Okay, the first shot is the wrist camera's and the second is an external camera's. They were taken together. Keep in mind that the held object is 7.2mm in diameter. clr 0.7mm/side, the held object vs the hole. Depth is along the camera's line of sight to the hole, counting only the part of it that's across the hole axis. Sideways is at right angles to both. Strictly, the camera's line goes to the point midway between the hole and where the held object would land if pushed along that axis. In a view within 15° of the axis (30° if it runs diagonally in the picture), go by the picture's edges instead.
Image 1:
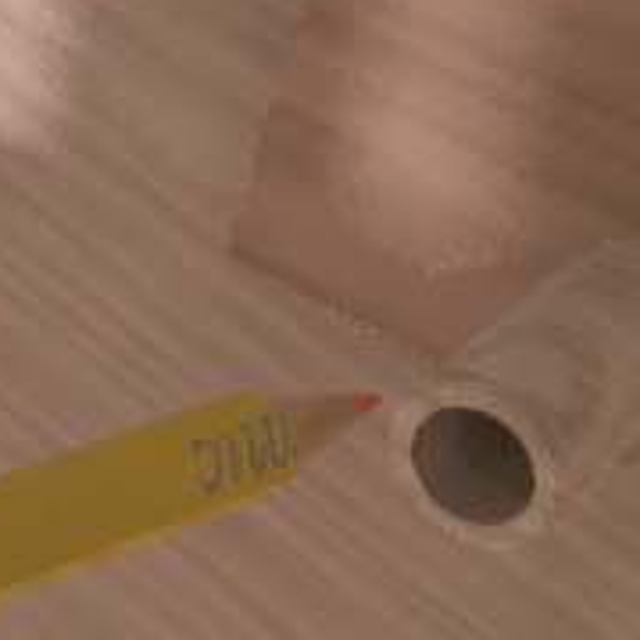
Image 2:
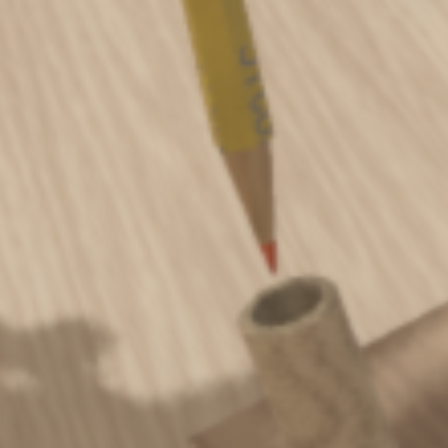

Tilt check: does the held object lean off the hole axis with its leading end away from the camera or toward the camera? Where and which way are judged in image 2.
toward
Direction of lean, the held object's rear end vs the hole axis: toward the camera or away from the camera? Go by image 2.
away
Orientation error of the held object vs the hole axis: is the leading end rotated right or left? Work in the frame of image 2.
left
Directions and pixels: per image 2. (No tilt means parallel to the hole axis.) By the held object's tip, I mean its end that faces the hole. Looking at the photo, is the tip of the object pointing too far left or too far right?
It's pointing too far left.
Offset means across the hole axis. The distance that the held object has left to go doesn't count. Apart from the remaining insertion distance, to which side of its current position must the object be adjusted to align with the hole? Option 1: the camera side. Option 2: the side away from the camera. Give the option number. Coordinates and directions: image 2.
1
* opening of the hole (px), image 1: (472, 466)
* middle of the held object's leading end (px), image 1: (376, 397)
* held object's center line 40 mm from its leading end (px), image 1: (47, 520)
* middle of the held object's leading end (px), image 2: (274, 273)
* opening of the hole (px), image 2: (287, 304)
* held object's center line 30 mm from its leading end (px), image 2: (218, 26)
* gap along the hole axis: 0.2 mm
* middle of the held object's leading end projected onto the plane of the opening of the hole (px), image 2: (274, 275)
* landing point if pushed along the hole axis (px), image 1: (378, 396)
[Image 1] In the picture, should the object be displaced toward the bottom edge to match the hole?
Yes
